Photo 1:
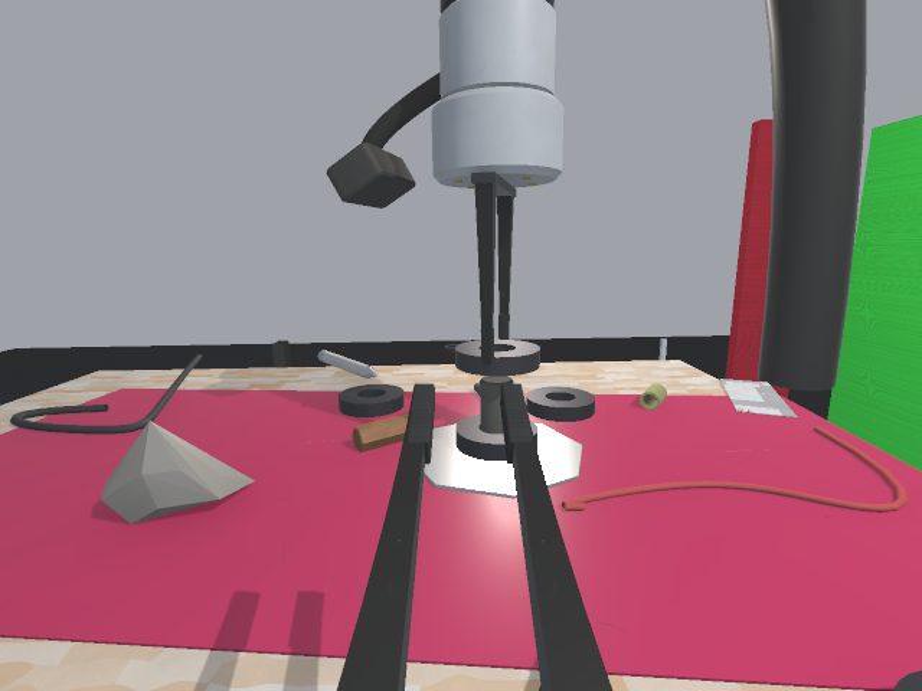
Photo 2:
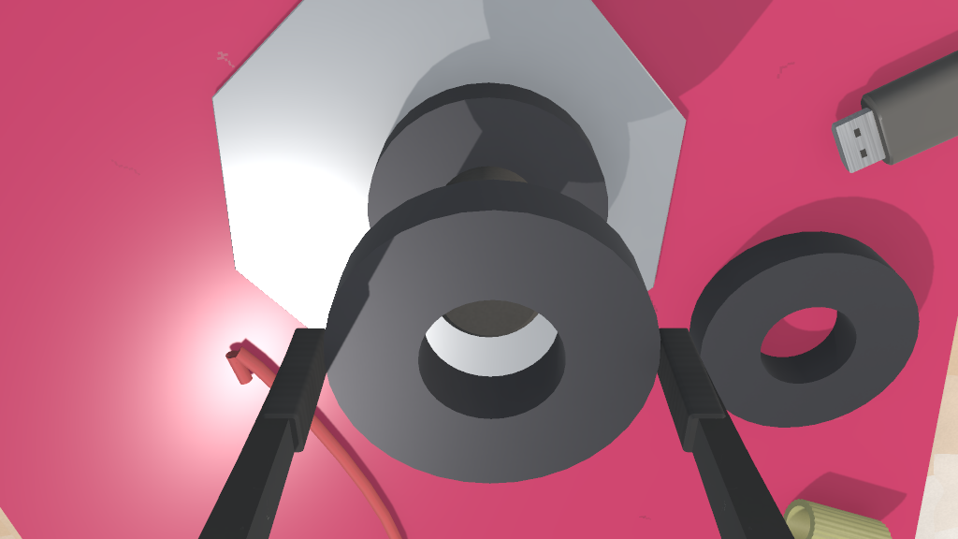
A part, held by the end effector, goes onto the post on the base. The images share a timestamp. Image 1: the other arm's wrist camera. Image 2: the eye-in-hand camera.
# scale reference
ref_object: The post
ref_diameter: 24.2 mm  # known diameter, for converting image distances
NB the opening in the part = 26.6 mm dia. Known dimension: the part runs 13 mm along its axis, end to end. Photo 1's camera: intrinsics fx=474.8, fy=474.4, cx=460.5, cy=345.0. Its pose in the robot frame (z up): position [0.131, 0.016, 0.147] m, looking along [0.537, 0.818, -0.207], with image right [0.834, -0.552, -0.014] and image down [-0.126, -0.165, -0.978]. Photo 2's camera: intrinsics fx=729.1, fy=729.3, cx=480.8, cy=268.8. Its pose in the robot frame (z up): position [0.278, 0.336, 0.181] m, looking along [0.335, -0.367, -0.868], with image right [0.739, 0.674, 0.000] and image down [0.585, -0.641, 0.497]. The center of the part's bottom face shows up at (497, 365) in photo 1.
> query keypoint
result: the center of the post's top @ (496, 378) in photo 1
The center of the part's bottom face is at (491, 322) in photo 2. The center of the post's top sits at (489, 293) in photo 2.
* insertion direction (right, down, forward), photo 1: [0.01, 0.98, 0.21]
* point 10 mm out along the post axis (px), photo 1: (496, 365)
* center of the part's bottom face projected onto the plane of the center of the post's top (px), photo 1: (497, 378)
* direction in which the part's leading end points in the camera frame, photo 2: [0.00, -0.50, 0.87]
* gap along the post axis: 10.0 mm
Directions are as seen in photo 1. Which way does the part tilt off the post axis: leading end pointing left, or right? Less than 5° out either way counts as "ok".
ok
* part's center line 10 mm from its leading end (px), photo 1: (497, 351)
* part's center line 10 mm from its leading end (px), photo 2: (491, 352)
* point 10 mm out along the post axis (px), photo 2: (489, 320)
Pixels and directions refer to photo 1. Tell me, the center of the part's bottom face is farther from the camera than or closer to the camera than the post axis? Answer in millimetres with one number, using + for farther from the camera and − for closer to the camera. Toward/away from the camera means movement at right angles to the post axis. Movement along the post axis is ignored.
0.2
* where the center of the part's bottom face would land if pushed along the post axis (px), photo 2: (490, 295)
